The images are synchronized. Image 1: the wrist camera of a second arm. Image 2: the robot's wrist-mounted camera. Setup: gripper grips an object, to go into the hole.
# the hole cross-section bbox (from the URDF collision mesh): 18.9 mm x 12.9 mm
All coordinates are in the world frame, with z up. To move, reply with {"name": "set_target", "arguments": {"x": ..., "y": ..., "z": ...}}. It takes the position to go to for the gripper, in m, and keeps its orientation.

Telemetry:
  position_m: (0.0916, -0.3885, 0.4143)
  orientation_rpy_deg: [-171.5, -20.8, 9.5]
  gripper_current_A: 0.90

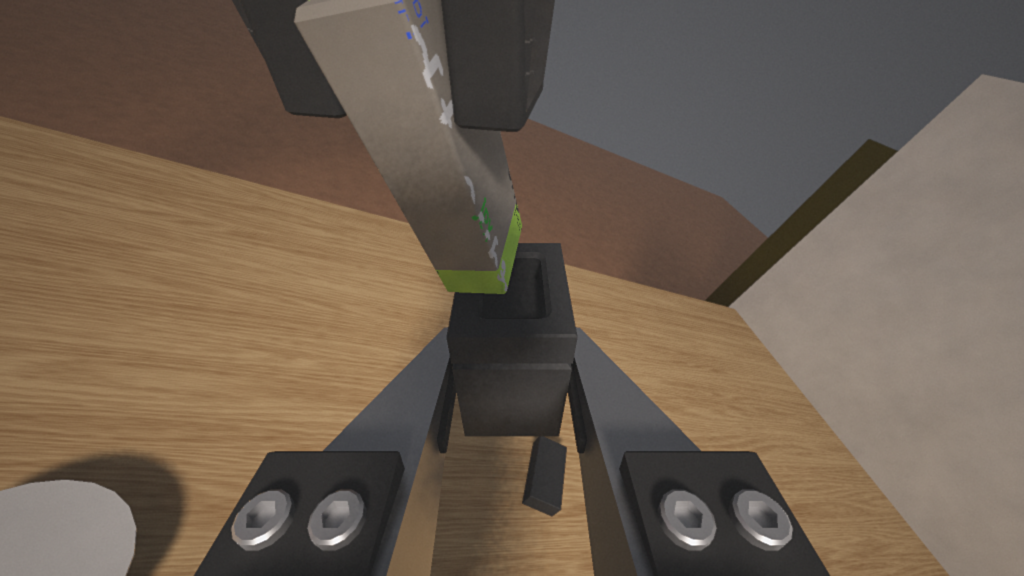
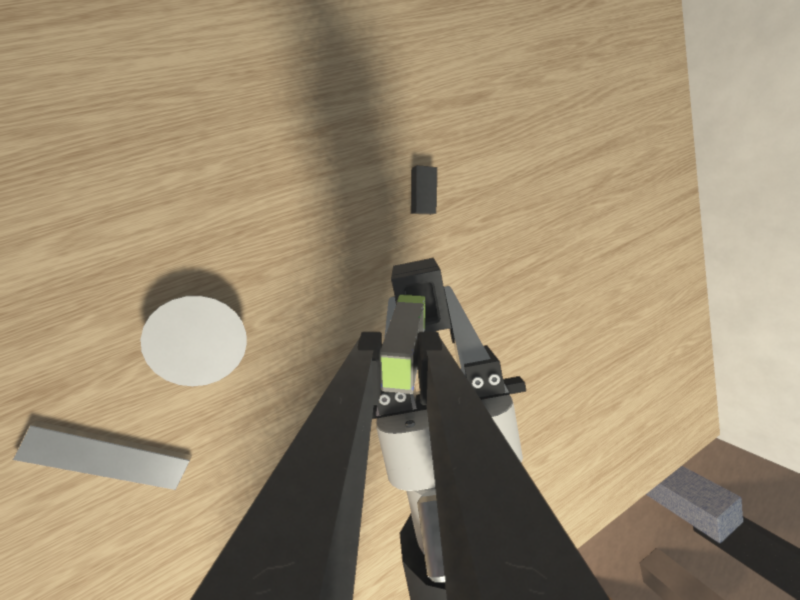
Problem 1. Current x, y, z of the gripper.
(0.0916, -0.3885, 0.4143)
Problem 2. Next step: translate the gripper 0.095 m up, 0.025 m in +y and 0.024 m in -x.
{"name": "set_target", "arguments": {"x": 0.0676, "y": -0.3635, "z": 0.5093}}
